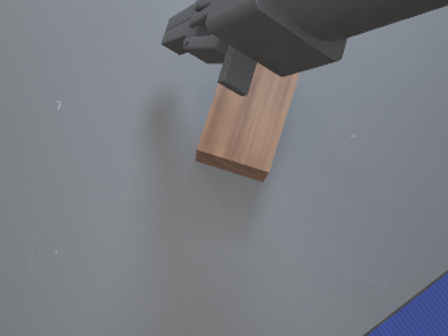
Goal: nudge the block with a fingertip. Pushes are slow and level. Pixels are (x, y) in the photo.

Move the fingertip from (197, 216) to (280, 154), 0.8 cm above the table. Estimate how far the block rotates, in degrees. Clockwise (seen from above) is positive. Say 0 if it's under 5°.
-34
